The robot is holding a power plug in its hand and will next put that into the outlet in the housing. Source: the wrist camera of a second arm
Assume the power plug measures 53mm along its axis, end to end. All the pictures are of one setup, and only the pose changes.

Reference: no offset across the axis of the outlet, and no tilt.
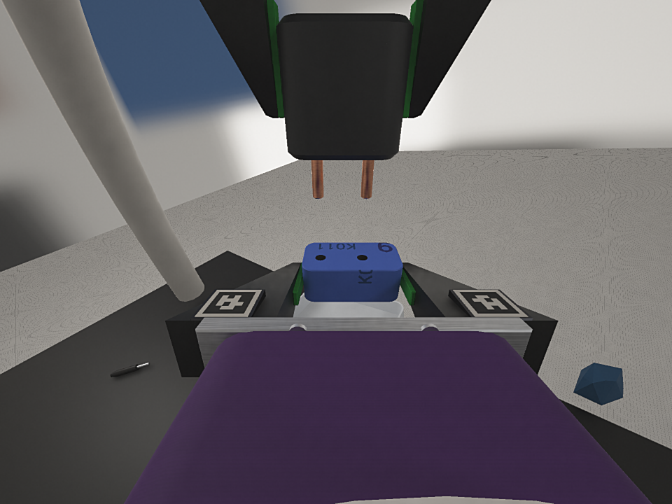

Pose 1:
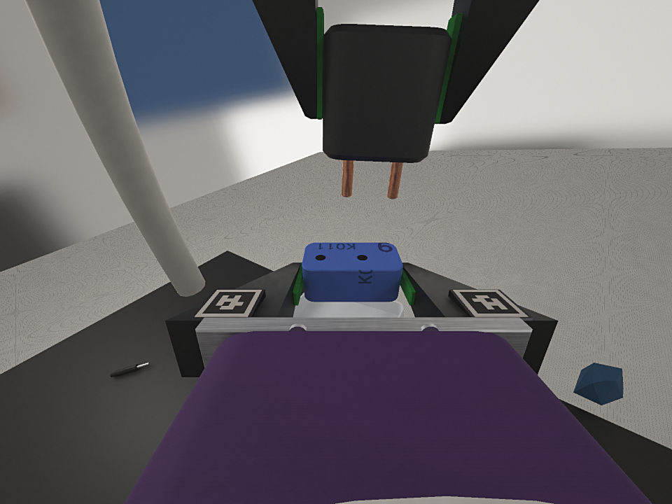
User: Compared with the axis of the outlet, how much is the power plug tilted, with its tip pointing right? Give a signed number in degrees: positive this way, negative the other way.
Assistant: -2
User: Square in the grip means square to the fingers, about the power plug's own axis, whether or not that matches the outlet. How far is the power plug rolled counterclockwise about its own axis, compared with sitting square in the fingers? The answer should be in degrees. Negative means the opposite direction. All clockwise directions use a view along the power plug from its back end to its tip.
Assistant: -2
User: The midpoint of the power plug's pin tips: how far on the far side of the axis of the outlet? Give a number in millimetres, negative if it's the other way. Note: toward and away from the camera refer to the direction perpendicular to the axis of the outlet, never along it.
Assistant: 6.0

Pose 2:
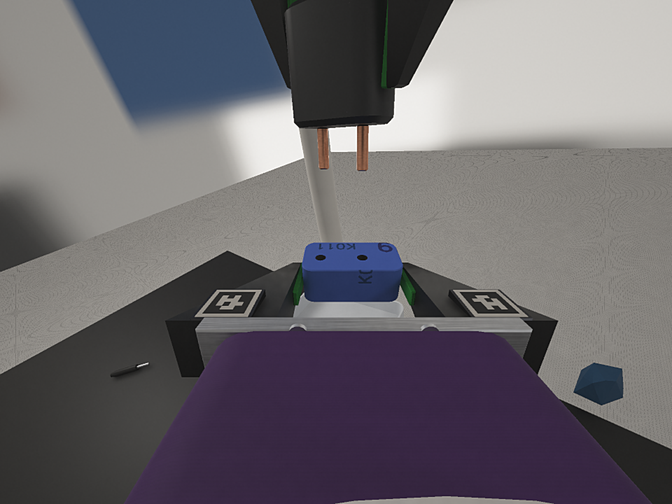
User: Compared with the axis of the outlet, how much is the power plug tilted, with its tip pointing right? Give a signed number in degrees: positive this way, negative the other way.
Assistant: 2
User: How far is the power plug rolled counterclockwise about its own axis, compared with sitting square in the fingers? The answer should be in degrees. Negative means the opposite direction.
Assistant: 7
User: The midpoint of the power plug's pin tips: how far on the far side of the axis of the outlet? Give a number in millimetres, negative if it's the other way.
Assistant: 8.4

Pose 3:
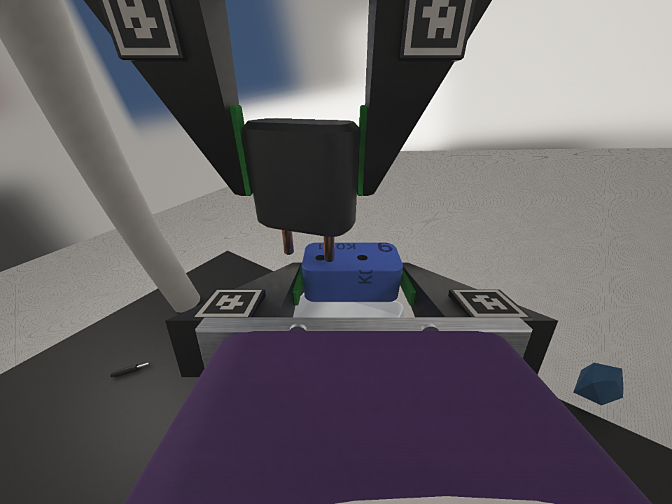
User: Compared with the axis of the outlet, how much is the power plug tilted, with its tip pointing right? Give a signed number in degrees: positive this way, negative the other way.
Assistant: 0
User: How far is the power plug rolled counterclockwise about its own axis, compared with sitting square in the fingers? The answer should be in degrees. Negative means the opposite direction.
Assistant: -18
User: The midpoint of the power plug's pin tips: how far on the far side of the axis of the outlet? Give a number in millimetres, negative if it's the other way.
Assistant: -2.5

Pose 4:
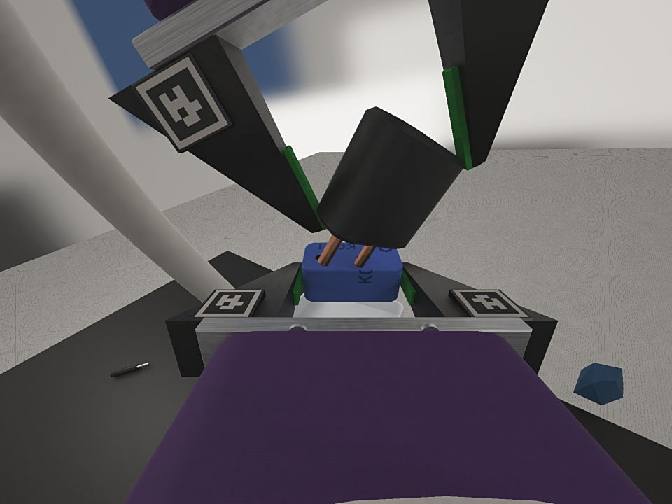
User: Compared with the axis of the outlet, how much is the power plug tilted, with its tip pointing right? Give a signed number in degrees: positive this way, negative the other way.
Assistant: -27
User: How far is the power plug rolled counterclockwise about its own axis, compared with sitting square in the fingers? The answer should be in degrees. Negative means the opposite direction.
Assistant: 28
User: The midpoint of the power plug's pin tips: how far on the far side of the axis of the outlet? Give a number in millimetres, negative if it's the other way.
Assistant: -13.5

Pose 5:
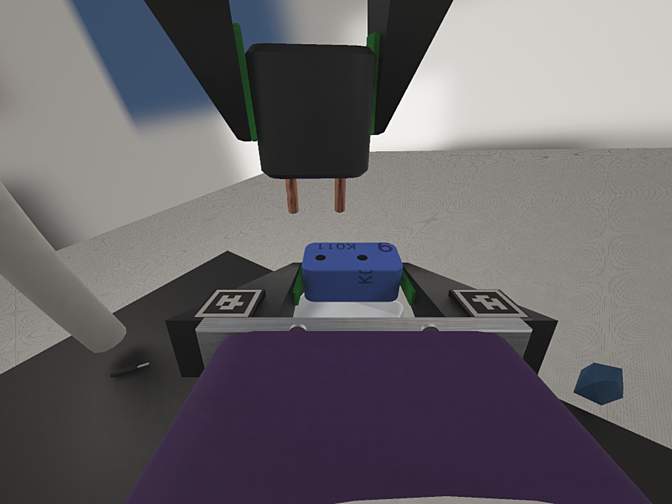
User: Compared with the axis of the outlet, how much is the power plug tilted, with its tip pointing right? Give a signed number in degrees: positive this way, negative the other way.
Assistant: 0
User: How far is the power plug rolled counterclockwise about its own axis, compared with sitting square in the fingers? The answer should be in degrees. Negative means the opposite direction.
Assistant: -14
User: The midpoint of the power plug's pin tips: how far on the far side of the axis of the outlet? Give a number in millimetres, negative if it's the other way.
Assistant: 0.9

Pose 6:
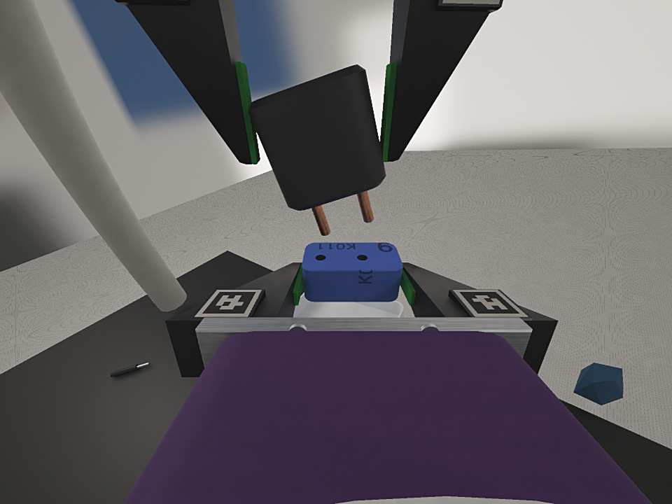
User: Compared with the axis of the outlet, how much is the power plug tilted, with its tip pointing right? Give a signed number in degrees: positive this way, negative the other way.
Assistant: 17
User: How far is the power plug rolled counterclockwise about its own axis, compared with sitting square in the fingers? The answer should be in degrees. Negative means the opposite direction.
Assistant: 0
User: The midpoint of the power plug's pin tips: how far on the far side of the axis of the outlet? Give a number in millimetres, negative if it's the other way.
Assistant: 0.1

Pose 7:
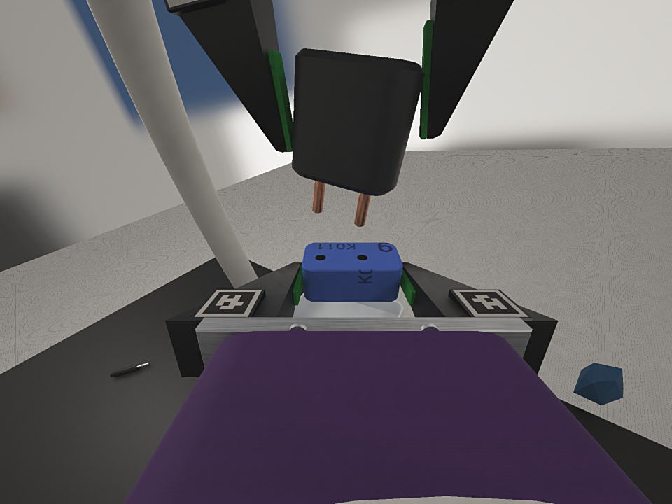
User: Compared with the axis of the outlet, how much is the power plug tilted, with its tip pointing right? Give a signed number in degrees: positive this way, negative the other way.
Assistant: -7
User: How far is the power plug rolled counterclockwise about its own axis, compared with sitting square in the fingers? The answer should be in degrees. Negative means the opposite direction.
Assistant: -13
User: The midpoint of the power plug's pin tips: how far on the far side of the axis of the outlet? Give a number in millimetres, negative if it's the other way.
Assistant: -1.2
